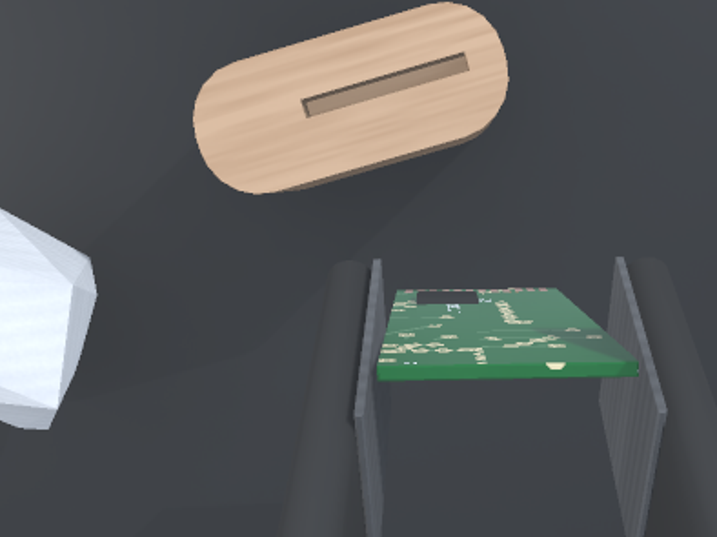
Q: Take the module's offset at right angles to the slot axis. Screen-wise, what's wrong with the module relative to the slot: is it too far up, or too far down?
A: It's too far down on the screen.
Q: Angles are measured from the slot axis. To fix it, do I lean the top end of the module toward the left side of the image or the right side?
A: Left side
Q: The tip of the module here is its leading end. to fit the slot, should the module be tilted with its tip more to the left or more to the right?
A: right
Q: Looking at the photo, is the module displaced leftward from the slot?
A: No
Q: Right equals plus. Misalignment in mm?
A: 15 mm
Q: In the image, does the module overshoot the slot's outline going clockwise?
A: Yes.
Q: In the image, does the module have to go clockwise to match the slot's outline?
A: No.
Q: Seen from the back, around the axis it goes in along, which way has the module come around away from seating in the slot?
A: Clockwise
